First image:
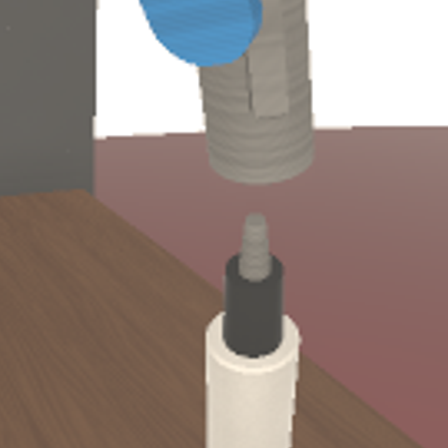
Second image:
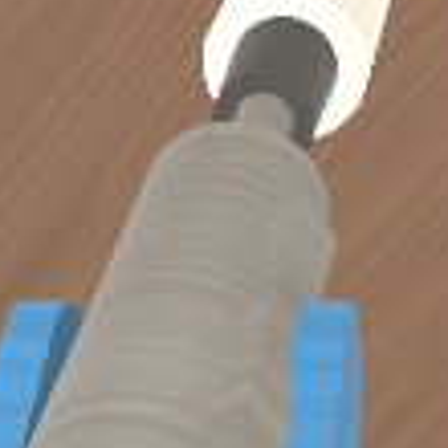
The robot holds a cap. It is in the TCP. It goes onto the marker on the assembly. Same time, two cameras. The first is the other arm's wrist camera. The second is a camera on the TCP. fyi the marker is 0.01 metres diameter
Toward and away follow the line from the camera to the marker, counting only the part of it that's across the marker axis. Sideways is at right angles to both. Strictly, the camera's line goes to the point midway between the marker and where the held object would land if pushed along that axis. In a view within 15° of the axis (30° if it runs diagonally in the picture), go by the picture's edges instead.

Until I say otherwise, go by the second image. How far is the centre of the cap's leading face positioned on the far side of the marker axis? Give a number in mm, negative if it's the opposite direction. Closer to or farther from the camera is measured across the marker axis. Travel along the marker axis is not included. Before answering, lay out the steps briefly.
The second image: leading end at (237, 202), marker at (248, 159)
The first image: leading end at (261, 156), marker at (255, 219)
Let g be the gap along the axis, d the offset away from the second image's camera, and s the offset to the right in the second image
s ≈ 0.5 mm
In the second image it looks 3.4 mm out along the axis: 0.39 g + 0.92 d = 3.4
In the first image it looks 8.6 mm out along the axis: 0.78 g + 0.41 d - 0.47 s = 8.6
Solving: g = 12.1 mm, d = -1.4 mm
Answer: -1.4
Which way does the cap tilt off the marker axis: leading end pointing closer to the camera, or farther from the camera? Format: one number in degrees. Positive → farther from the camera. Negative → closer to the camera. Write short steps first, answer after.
If it were straight, the cap would be seen about 24° from end-on
It's seen about 29° from end-on
Its tail end leans 29 - 24 = 5° farther from the camera, so its leading end points closer to the camera
Answer: -5
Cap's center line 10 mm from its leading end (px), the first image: (256, 91)
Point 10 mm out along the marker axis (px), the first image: (256, 163)
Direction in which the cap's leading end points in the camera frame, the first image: [0.16, 0.72, 0.68]
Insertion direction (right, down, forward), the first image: [0.08, 0.69, 0.72]
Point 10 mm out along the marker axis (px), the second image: (230, 205)
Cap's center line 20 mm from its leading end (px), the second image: (191, 337)
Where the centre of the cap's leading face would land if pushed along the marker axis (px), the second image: (259, 147)
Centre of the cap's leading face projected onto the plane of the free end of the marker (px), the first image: (260, 225)
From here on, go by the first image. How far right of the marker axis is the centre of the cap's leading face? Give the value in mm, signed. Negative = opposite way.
0.7
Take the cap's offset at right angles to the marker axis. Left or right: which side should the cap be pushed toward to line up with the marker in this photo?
left
